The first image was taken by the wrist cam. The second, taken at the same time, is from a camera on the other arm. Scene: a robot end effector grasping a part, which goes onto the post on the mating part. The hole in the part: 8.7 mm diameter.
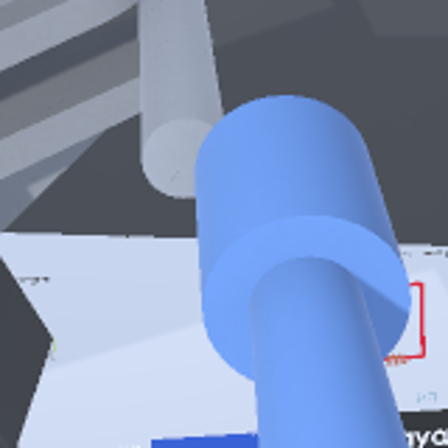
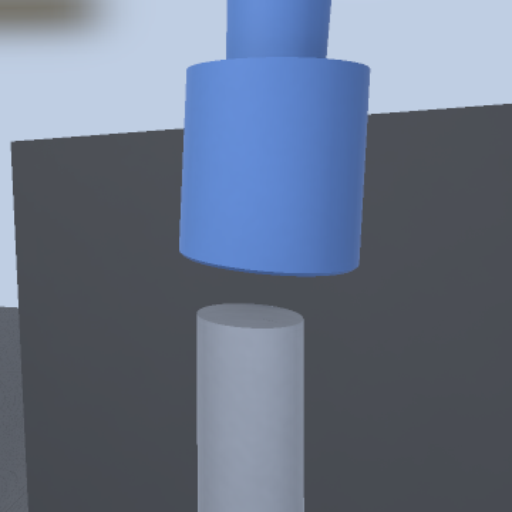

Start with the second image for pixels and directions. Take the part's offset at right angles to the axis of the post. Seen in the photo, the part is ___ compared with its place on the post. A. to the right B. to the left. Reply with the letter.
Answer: A
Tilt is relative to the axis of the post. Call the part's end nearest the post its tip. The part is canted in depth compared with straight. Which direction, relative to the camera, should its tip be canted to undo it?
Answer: Toward the camera
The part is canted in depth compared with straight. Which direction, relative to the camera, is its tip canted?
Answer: Away from the camera
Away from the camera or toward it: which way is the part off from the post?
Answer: away
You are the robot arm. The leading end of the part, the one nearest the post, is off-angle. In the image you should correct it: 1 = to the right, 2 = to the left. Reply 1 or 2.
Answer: 1
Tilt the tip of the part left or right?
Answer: Right
